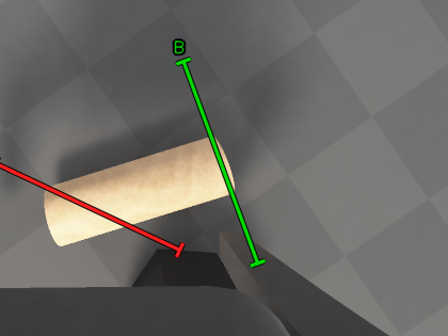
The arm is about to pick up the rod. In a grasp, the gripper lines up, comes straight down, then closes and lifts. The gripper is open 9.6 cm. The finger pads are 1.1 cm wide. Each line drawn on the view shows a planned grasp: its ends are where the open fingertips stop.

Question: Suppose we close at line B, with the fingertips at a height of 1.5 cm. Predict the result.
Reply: It's held firmly, and lifts cleanly.
